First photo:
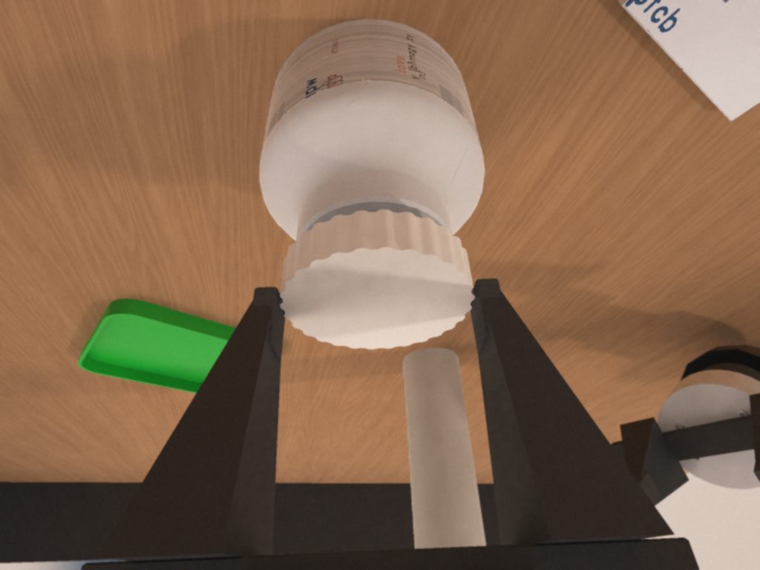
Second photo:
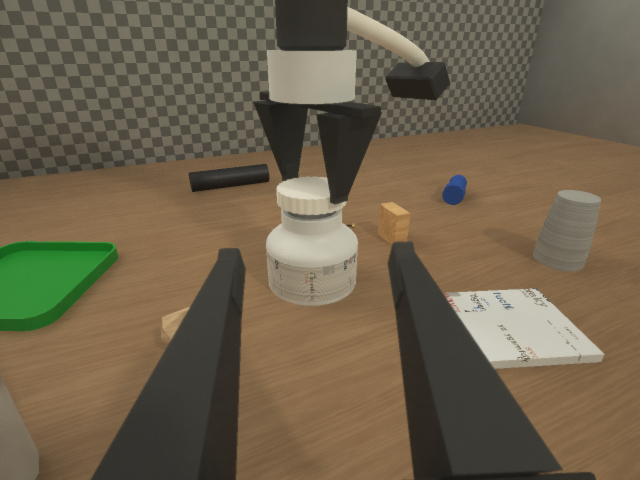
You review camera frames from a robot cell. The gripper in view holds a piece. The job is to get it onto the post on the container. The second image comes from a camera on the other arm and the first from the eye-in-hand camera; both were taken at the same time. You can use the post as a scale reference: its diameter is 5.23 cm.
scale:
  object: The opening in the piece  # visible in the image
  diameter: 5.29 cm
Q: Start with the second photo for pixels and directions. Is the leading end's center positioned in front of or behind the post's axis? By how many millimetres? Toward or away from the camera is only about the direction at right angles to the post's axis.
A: In front, 0.1 mm

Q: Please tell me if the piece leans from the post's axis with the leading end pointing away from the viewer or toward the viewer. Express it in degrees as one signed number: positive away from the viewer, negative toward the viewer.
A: 0
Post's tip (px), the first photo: (375, 255)
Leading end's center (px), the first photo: (376, 273)
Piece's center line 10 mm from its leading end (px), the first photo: (377, 299)
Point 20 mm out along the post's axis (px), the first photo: (377, 307)
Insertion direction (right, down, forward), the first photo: [-0.04, -0.83, 0.56]
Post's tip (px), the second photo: (311, 209)
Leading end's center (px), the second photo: (311, 201)
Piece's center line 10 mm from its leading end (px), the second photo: (311, 190)
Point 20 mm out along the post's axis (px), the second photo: (311, 187)
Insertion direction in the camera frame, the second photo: [0.00, 0.89, 0.47]
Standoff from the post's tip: 7.1 mm
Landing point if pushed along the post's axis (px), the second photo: (311, 209)
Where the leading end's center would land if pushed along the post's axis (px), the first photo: (375, 255)
